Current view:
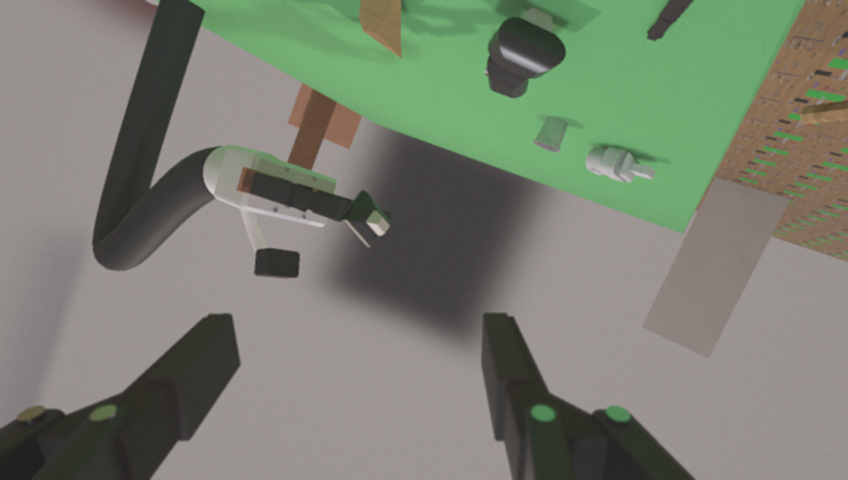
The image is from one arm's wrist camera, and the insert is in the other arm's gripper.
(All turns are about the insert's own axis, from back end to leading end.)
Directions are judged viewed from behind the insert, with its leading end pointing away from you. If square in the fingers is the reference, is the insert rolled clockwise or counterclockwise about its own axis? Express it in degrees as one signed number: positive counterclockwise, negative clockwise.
26
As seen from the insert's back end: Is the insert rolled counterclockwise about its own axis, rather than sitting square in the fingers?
Yes
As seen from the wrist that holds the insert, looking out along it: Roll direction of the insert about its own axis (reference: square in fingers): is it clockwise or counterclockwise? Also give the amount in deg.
26° counterclockwise
